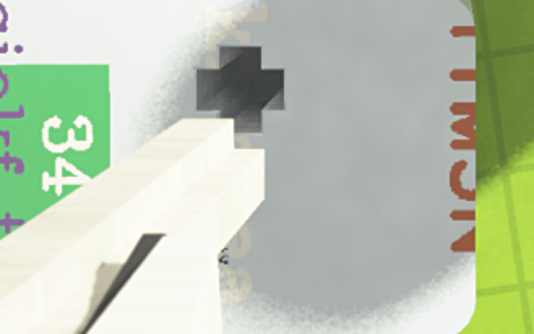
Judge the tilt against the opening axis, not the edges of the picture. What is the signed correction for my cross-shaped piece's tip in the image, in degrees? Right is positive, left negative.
-3°

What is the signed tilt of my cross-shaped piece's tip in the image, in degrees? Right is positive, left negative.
3°

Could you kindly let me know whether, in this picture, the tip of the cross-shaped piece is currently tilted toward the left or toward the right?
The tip is tilted toward the right.

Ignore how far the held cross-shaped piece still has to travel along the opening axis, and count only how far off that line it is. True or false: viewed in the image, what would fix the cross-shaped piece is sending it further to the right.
False

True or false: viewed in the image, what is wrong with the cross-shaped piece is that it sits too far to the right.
True

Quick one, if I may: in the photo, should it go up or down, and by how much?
Up, 2.2 mm

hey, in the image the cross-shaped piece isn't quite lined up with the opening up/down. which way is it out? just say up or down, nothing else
down
